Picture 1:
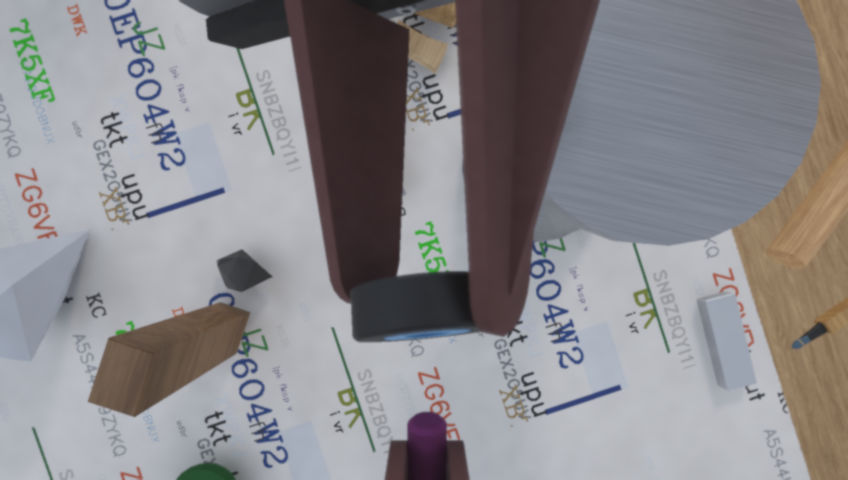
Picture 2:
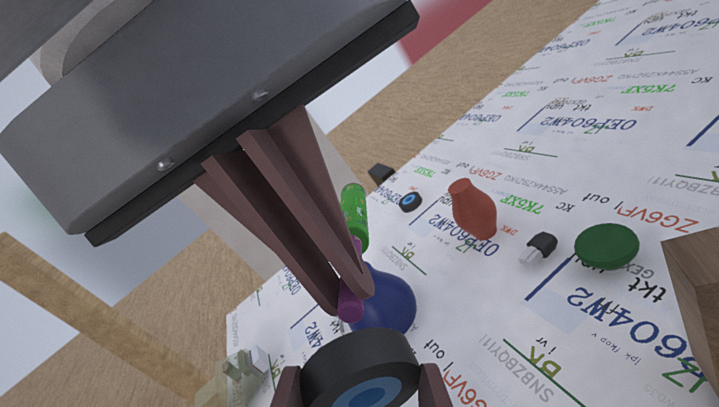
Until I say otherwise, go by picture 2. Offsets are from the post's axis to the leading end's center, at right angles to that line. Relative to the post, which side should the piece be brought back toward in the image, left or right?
Left
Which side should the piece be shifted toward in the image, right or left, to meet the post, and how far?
Left, 1.5 mm
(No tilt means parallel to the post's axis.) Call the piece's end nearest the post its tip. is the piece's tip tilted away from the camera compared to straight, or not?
no
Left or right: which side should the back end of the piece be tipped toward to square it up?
Left
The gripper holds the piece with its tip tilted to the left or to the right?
The tip is tilted to the left.
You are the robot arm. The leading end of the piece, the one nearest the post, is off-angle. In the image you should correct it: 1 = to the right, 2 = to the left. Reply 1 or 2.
1
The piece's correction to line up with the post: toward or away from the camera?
Toward
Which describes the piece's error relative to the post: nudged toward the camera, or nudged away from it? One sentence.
It's nudged away from the camera.
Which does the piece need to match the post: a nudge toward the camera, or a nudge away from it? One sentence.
It needs a nudge toward the camera.
